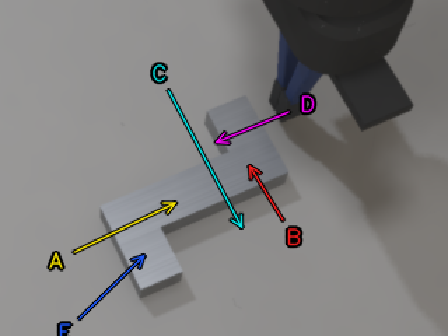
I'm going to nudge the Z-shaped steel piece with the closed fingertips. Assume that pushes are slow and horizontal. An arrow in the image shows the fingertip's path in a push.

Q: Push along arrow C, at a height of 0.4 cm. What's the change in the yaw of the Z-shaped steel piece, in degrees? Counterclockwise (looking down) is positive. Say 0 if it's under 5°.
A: -38
